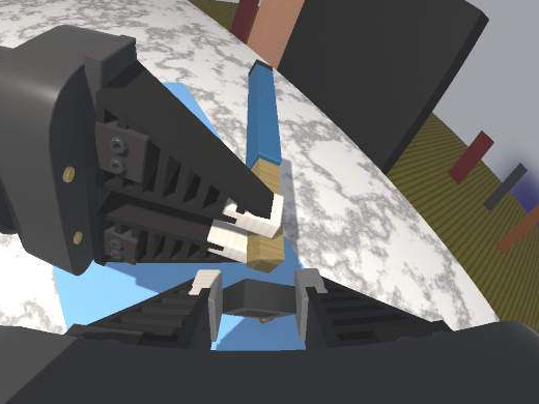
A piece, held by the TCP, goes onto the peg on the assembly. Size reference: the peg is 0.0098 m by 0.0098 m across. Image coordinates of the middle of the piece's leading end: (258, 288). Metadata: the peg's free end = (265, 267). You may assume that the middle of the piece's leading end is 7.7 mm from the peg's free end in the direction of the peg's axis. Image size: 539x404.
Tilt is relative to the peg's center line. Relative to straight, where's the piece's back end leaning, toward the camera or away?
It's leaning away from the camera.
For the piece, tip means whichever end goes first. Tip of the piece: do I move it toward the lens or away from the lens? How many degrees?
Away from the lens, 14°
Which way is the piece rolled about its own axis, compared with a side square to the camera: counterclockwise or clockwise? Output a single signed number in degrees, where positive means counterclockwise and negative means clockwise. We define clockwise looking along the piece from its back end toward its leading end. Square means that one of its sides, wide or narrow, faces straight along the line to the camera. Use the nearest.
-27
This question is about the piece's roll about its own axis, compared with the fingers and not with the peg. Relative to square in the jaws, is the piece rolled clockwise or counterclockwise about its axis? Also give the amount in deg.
Clockwise, 28 deg
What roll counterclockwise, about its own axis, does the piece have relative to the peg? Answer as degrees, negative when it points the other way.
1
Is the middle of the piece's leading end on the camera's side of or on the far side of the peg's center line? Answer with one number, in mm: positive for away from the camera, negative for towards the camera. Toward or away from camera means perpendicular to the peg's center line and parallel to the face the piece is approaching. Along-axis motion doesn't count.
1
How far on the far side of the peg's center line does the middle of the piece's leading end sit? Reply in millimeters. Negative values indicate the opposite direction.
1
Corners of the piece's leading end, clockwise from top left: (221, 288), (245, 277), (298, 286), (269, 296)
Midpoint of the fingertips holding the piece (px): (258, 289)
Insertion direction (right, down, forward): [0.04, -0.74, 0.67]
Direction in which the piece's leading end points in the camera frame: [0.07, -0.88, 0.48]
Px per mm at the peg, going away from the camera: 1.4
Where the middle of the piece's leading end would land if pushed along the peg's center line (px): (258, 268)
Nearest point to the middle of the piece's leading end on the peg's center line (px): (265, 287)
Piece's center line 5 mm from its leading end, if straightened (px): (258, 301)
